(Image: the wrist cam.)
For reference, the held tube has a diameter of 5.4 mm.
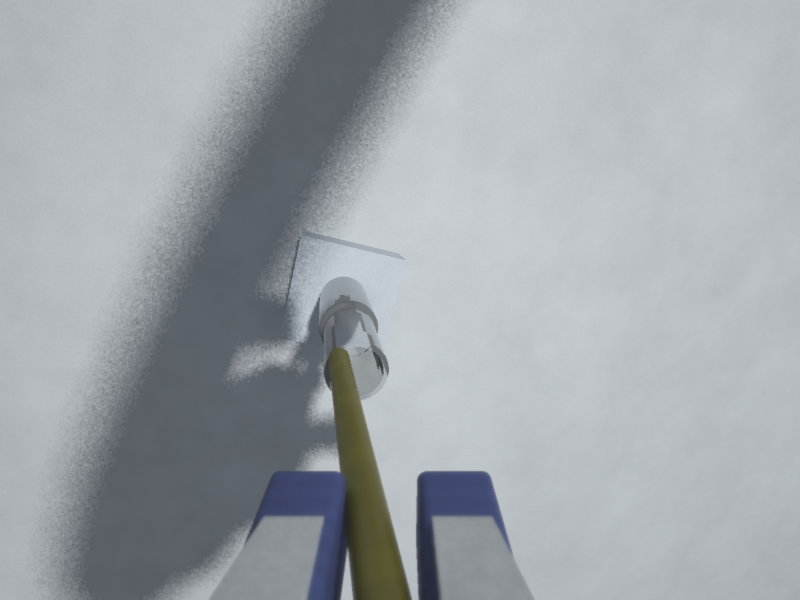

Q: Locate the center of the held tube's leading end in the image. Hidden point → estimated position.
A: [338, 357]

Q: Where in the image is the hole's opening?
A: [357, 372]

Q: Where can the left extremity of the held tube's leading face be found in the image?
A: [328, 359]

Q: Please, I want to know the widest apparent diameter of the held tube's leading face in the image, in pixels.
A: 21

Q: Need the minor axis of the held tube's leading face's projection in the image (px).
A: 19

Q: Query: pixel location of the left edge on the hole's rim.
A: [329, 376]

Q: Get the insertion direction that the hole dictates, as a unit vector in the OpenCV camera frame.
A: [-0.18, -0.26, 0.95]

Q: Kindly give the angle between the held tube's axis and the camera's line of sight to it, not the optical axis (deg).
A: 19

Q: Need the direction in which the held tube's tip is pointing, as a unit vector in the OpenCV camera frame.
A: [-0.21, -0.19, 0.96]

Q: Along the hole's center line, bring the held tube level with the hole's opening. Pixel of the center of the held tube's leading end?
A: [338, 356]

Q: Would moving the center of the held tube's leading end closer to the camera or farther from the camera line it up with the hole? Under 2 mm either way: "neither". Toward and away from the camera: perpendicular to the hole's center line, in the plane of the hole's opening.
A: Farther

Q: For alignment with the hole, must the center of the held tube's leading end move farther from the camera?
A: Yes

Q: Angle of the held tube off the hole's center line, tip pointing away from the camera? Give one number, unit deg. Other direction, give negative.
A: 4

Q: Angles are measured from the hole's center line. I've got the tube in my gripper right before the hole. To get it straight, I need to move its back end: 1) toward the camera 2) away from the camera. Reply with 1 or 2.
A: 2

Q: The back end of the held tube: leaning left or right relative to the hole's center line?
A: Right

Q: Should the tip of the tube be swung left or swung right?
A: It should be swung right.

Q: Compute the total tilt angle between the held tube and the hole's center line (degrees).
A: 4
